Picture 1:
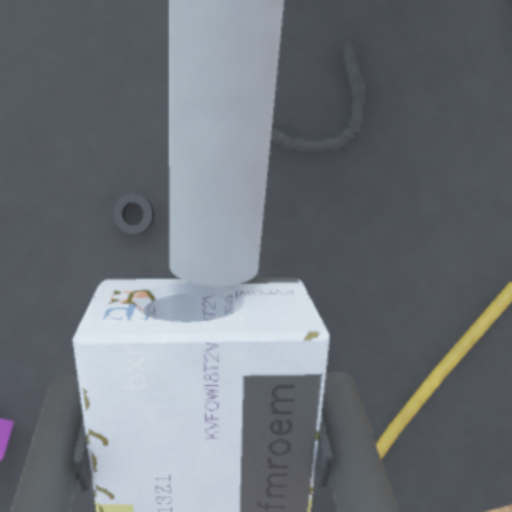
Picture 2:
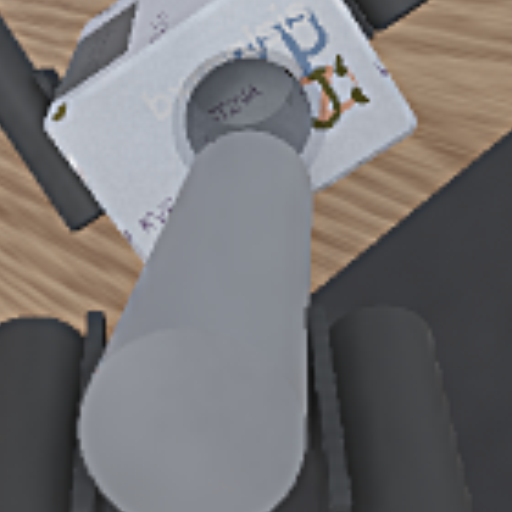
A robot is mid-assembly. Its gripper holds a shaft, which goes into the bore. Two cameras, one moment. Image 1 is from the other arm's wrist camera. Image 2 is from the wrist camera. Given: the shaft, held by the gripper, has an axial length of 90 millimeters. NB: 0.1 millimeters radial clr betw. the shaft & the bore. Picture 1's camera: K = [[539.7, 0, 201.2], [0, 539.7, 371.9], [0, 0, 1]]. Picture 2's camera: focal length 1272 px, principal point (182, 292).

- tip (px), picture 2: (248, 193)
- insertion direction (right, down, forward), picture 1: [0.01, 0.88, 0.47]
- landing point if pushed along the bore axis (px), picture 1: (213, 287)
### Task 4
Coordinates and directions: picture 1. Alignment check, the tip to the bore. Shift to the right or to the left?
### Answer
left
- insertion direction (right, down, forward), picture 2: [0.00, -0.37, 0.93]
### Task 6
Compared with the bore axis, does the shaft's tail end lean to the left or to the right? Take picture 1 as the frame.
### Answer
right
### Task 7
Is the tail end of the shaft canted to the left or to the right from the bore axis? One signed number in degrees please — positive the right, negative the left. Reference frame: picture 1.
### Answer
+2
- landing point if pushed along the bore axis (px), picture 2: (247, 184)
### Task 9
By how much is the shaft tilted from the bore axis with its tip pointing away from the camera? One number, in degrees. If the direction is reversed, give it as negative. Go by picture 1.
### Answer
+7
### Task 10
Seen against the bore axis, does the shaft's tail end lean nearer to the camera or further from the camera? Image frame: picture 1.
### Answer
nearer
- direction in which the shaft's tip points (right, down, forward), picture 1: [-0.03, 0.82, 0.57]
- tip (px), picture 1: (213, 266)
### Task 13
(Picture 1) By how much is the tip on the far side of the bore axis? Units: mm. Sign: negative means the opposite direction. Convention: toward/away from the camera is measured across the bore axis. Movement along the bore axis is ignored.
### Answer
+8.0
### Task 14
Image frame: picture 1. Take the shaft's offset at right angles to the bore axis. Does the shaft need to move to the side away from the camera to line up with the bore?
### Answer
No
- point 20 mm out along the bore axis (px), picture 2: (255, 159)
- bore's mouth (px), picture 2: (249, 123)
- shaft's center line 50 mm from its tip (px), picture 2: (224, 293)
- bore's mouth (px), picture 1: (188, 300)
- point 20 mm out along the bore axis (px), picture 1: (186, 205)
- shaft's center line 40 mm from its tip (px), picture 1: (223, 61)
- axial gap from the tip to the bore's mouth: 5.0 mm
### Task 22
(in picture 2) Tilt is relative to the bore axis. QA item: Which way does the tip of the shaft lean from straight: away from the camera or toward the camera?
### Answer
The tip leans 5° away from the camera.
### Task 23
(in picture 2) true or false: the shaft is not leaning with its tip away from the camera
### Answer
false
